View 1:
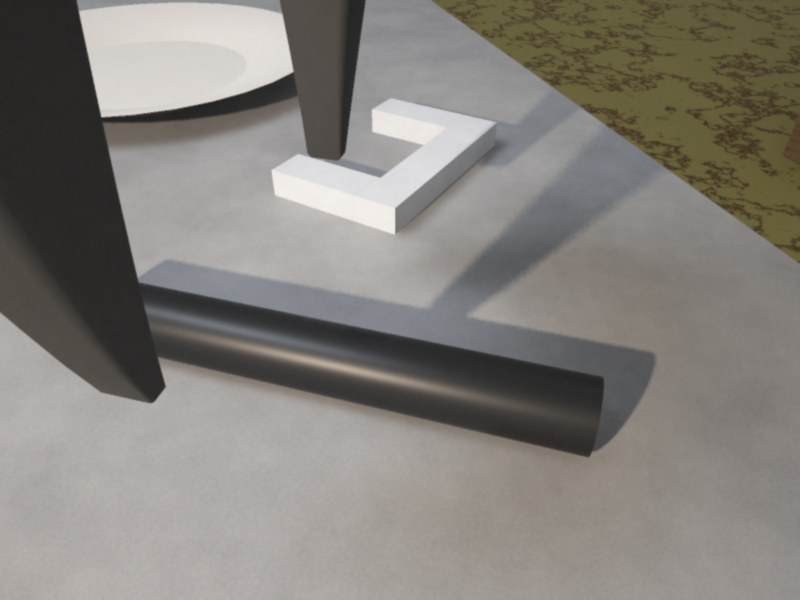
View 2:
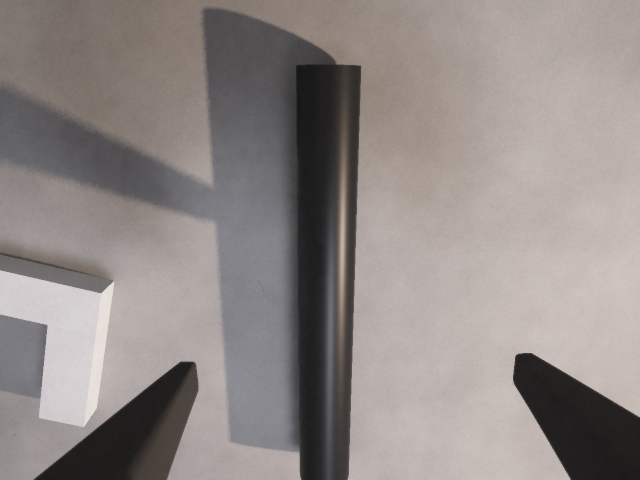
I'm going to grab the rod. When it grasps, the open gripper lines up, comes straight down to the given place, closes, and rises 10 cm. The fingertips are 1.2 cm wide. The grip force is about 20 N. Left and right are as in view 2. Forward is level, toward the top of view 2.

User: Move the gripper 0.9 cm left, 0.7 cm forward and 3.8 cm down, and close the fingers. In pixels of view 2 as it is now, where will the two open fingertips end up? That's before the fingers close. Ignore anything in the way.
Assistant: [195, 304] and [456, 298]

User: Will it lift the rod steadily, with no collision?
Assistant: No.

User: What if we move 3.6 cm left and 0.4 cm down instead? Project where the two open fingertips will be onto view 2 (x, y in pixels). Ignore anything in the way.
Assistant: [92, 369] and [402, 361]

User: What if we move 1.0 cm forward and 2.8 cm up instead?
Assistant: [169, 403] and [559, 394]
